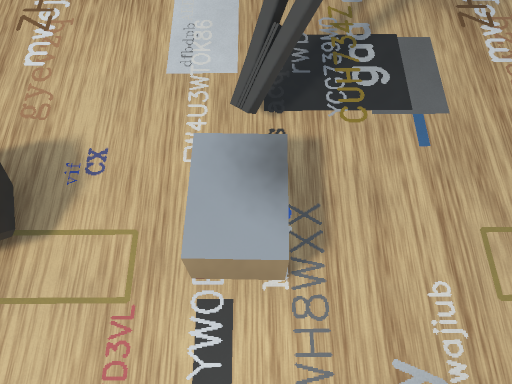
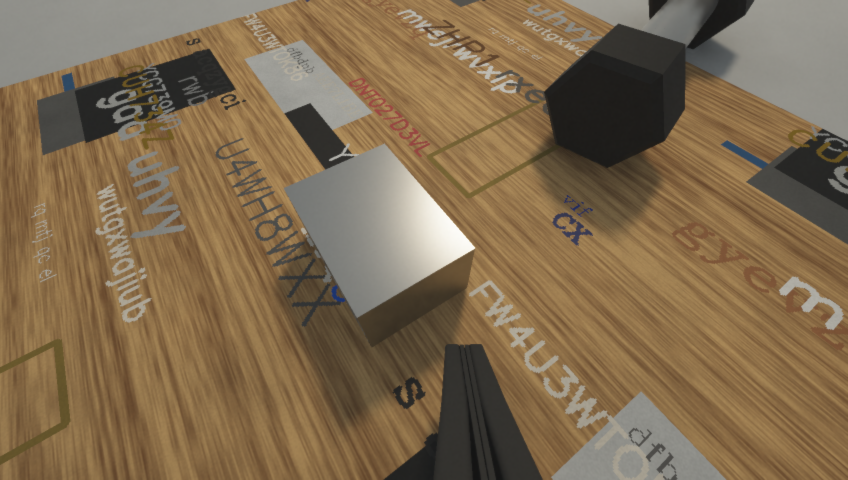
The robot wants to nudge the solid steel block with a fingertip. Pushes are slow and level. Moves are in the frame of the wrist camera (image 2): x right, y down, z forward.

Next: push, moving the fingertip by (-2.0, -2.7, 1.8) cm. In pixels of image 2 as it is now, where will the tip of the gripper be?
(398, 264)

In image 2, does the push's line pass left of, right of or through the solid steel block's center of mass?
Through it

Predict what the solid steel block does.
It slides along with almost no turn.

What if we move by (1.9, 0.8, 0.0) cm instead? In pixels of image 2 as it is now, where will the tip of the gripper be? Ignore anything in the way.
(526, 387)

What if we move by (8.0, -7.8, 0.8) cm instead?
(715, 103)
